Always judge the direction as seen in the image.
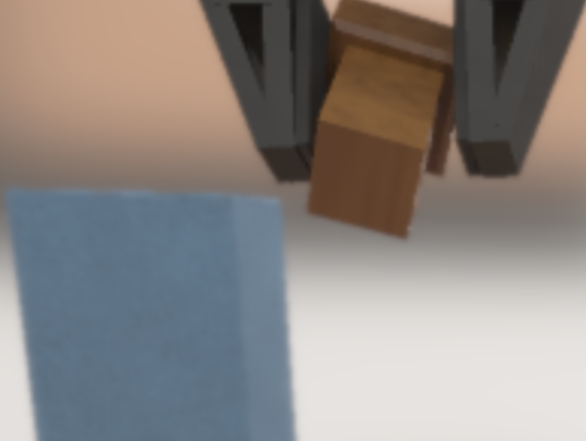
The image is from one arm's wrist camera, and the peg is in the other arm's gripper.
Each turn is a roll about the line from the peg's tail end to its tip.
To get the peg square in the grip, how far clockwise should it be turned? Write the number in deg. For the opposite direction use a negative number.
-19
